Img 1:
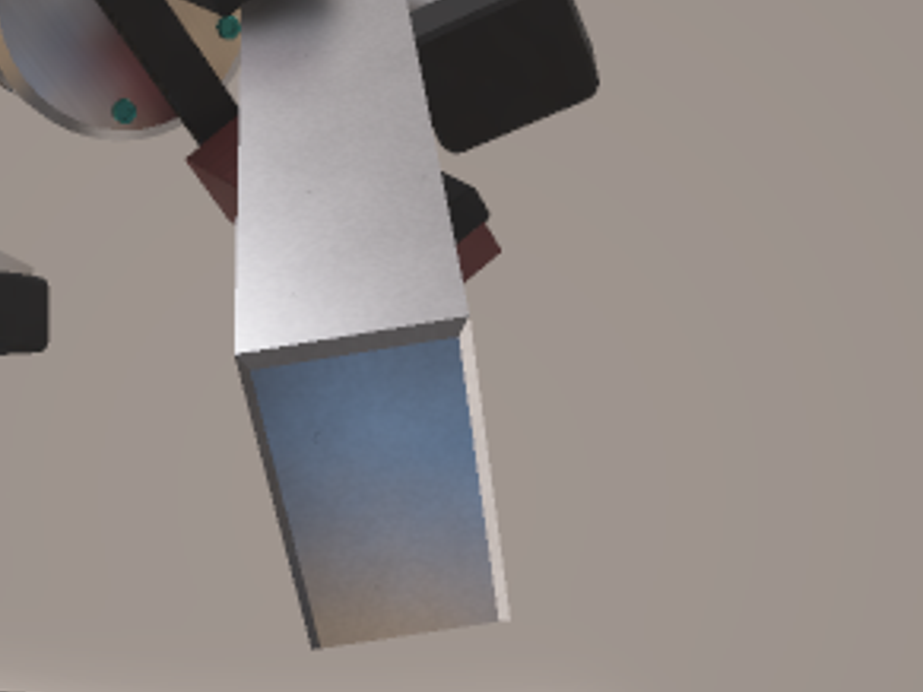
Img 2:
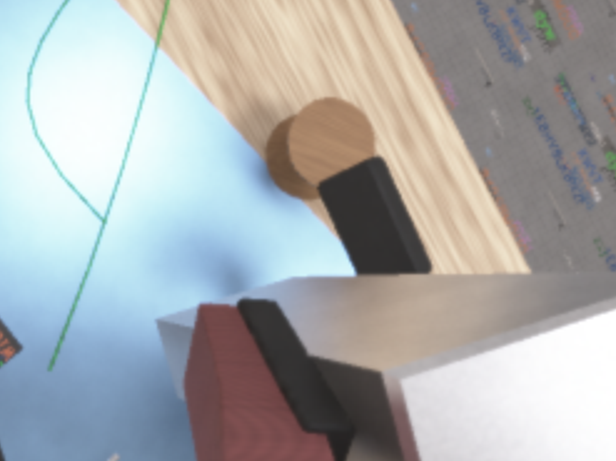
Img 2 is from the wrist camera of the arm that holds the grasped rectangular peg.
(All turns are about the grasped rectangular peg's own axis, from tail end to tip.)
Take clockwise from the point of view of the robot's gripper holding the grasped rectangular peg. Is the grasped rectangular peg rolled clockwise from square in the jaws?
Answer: no
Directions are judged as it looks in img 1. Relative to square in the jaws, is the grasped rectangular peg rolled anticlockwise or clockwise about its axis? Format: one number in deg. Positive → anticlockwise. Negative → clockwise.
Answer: -21
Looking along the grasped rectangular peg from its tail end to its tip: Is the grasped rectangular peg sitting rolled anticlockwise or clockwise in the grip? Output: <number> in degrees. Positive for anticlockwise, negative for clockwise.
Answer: +21
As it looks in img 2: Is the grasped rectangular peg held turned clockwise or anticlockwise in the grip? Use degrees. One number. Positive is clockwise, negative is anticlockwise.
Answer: -21
